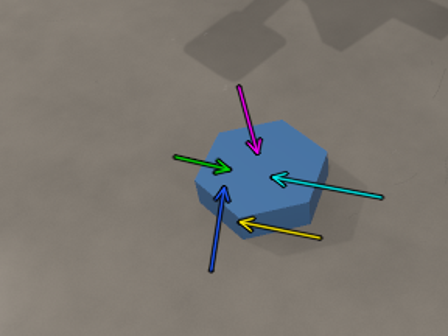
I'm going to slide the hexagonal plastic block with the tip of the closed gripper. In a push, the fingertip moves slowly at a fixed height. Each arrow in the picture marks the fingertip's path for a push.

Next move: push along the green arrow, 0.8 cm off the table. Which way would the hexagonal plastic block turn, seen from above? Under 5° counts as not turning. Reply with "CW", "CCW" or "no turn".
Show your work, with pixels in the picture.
The push goes from [175, 157] to [228, 169].
In the picture, it goes mostly right.
The center of mass is at [263, 177].
The push's line passes through the center of mass.
Pushing right, through the center of mass, slides it with almost no turn.
Answer: no turn
